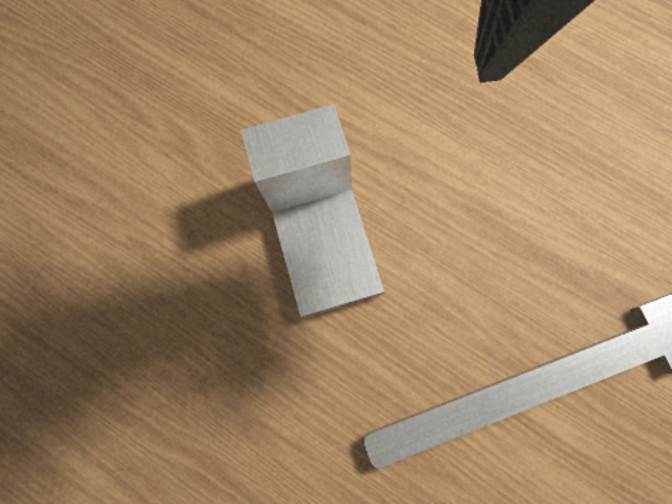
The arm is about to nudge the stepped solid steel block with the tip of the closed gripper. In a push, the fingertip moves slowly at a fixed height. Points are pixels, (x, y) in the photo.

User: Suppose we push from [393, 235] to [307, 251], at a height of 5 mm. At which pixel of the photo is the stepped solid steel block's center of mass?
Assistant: [310, 194]

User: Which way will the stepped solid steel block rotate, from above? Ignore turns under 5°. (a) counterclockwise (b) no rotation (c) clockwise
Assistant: c
